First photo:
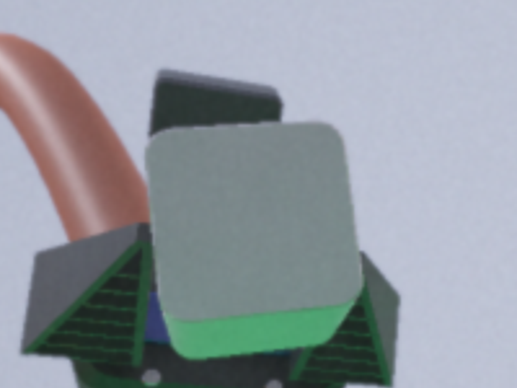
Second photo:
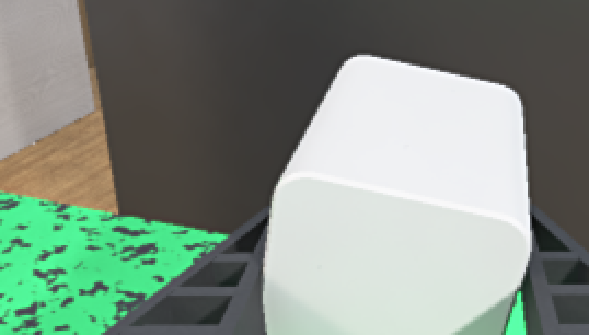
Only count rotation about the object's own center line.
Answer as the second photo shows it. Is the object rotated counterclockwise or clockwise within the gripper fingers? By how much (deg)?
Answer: clockwise, 12.3°
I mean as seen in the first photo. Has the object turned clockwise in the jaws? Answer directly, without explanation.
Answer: no
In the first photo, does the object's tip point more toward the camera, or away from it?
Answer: toward
